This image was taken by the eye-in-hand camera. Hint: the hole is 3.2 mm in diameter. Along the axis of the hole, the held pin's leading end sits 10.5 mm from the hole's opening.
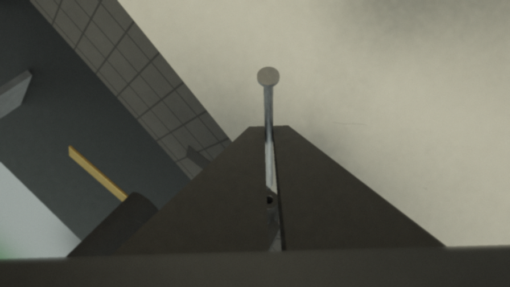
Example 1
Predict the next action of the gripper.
Swing the held pin's rear end 2 degrees further from the camera, pivoting on its tip. Then guide it straight in.
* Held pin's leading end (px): (269, 187)
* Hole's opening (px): (268, 199)
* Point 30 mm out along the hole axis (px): (268, 164)
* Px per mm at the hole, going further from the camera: 2.3
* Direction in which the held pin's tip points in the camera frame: [0.03, 0.47, 0.88]
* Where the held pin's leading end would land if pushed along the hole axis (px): (269, 198)
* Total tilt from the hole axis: 2 degrees
